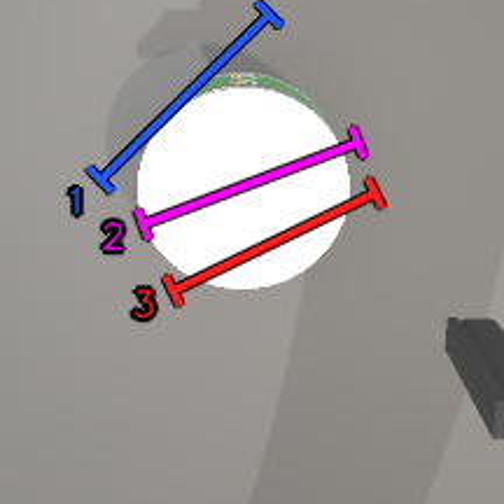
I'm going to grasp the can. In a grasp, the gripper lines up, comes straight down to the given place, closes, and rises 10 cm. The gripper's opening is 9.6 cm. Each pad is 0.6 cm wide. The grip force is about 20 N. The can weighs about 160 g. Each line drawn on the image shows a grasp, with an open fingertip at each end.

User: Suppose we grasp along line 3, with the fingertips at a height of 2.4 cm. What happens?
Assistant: It slips out as the fingers close.
